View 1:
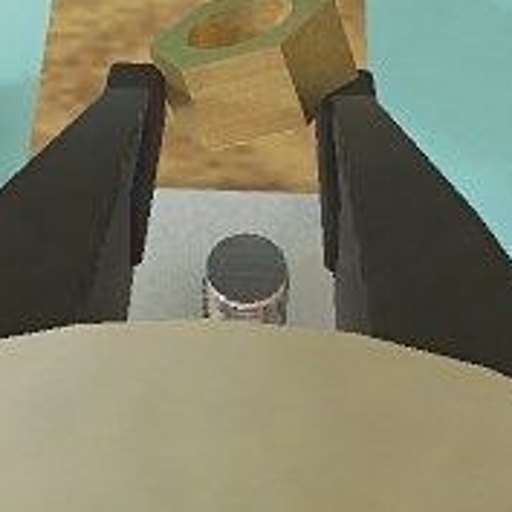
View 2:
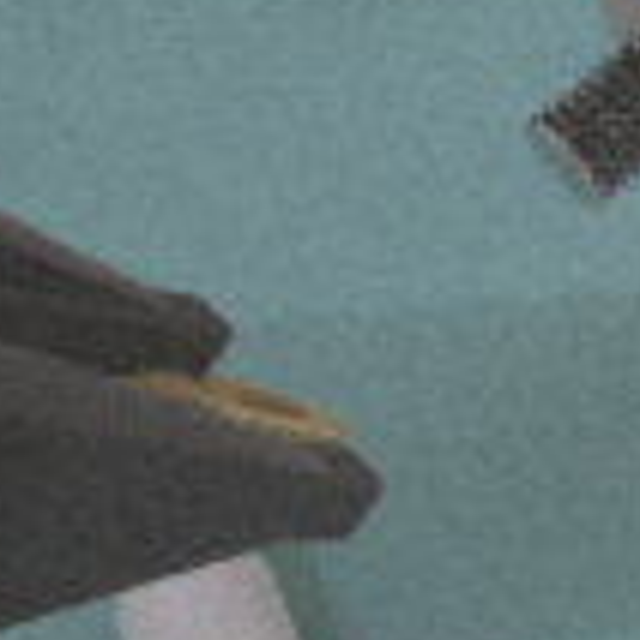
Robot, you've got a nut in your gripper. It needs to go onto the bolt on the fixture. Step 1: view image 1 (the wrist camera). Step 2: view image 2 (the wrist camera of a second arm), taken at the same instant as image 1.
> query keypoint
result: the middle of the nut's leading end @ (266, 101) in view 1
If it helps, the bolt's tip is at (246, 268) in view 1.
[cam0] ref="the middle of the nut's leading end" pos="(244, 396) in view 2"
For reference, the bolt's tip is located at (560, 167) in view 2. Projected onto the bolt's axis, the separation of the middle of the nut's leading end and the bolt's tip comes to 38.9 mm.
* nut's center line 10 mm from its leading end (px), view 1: (239, 24)
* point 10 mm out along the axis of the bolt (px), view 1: (248, 228)
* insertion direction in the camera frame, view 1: [-0.02, 0.64, 0.77]
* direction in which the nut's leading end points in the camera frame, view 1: [0.31, 0.88, 0.35]
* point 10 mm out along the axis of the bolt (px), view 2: (485, 228)
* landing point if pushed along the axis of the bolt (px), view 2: (548, 153)
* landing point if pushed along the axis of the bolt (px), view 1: (257, 275)
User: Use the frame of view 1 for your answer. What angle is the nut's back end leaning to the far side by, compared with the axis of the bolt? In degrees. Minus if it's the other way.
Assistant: 28
